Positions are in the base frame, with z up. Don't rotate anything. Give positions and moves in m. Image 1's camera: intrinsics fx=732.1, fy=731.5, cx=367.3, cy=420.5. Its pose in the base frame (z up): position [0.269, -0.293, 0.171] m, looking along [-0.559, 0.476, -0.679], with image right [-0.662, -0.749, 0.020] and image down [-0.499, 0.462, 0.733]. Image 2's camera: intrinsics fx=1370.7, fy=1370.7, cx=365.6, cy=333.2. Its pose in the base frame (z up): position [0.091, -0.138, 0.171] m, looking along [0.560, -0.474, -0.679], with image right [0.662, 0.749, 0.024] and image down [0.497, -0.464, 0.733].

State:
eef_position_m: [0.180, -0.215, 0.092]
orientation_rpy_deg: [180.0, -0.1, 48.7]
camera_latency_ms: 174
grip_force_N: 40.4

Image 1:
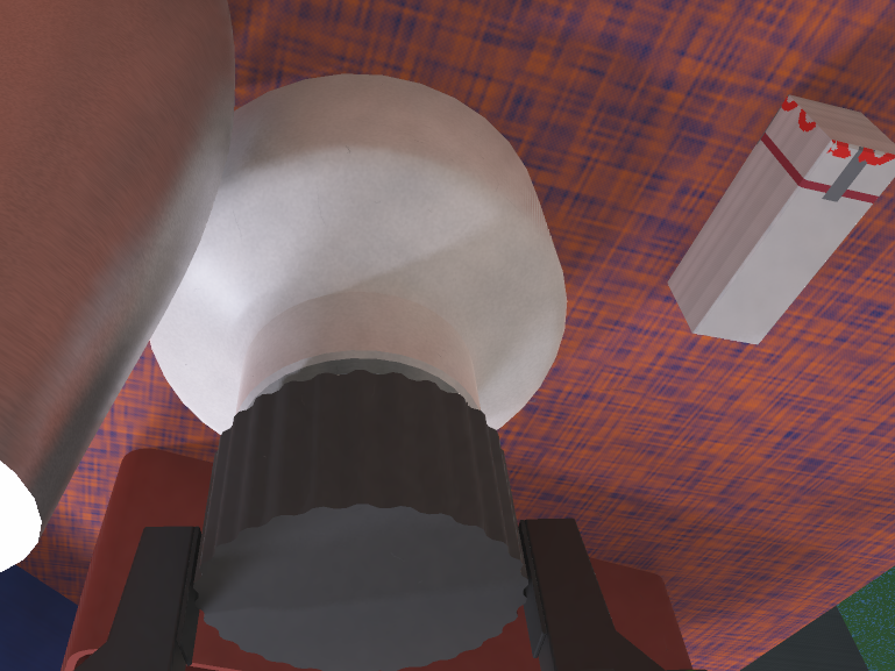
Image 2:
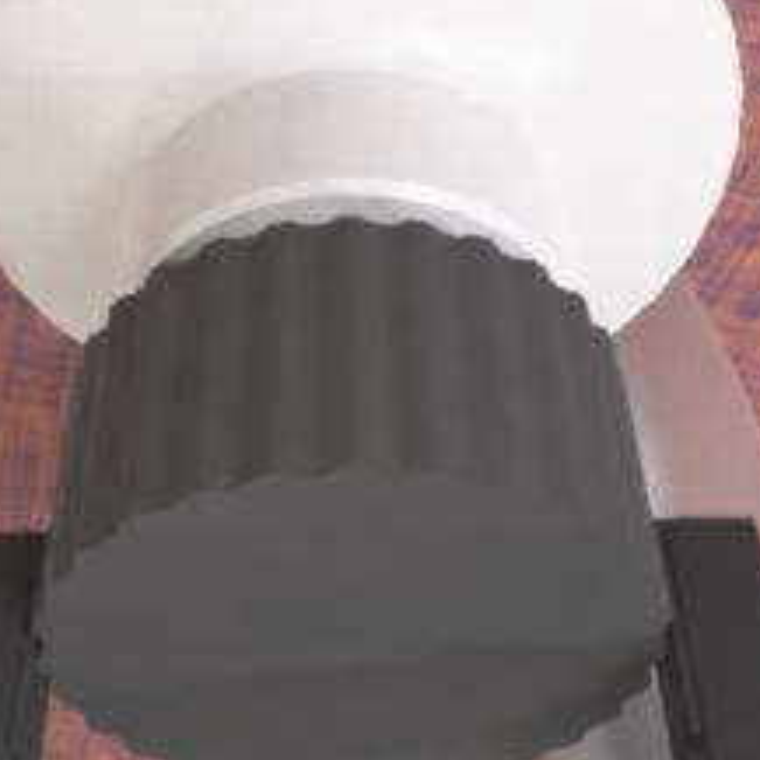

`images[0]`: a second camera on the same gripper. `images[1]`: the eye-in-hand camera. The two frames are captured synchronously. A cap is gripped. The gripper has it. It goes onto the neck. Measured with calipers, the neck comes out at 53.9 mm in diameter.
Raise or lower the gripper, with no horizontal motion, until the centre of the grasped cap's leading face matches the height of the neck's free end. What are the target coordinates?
[0.180, -0.215, 0.084]
